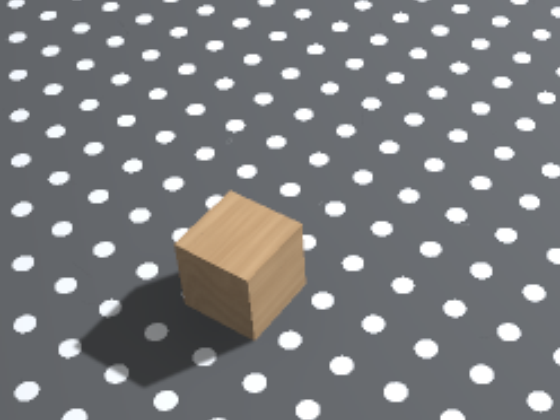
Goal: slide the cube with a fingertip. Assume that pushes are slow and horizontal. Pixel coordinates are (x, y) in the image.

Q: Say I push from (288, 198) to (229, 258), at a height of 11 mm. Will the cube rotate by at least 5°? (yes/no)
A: yes
